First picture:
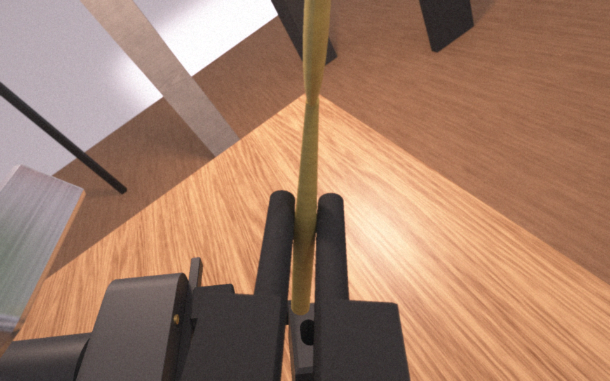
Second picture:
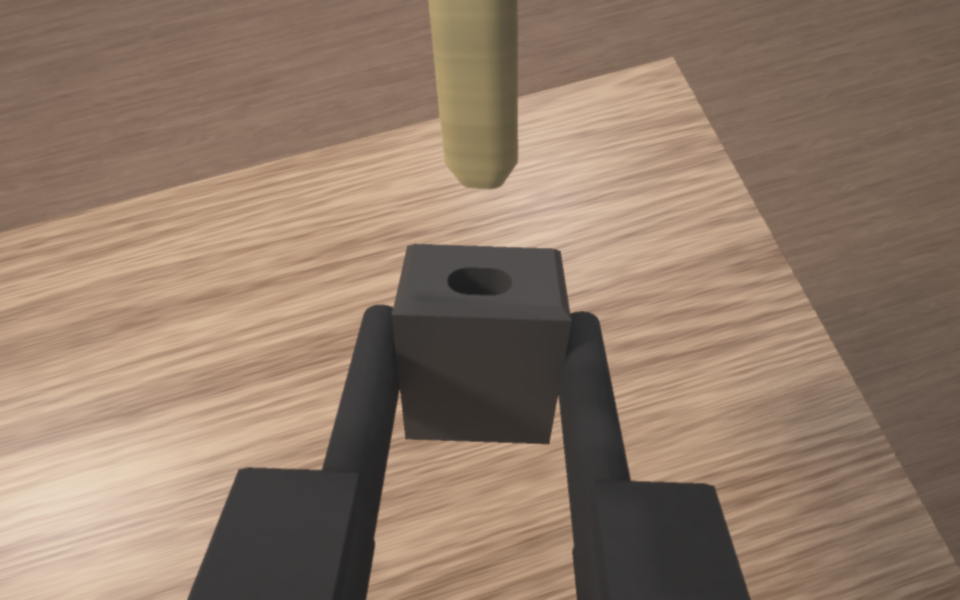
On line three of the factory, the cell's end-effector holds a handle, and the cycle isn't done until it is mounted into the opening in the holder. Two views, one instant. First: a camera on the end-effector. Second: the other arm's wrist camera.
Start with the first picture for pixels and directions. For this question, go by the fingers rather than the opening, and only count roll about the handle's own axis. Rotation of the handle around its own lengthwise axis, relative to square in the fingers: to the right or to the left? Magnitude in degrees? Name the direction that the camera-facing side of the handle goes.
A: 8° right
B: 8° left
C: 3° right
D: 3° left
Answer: D
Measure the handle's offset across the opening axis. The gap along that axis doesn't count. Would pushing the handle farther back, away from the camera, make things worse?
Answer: No
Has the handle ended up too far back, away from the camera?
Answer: No
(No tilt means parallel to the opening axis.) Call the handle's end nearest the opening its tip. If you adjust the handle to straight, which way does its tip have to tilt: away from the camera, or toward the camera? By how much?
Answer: Away from the camera, 4 degrees
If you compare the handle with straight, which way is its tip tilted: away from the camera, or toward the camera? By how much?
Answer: Toward the camera, 4 degrees
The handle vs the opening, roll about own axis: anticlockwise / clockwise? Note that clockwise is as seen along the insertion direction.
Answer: clockwise
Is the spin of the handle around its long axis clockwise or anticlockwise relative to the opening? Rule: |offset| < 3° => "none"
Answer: clockwise
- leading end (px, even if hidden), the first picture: (300, 307)
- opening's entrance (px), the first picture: (309, 332)
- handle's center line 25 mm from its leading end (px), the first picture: (302, 273)
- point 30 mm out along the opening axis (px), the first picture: (312, 301)
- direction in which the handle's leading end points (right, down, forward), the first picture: [-0.04, 0.78, 0.62]
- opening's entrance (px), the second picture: (479, 281)
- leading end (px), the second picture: (482, 182)
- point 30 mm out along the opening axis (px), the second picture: (483, 145)
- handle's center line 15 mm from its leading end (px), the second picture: (477, 93)
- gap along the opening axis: 26 mm
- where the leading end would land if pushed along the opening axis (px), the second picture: (478, 296)
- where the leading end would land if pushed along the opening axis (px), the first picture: (299, 333)
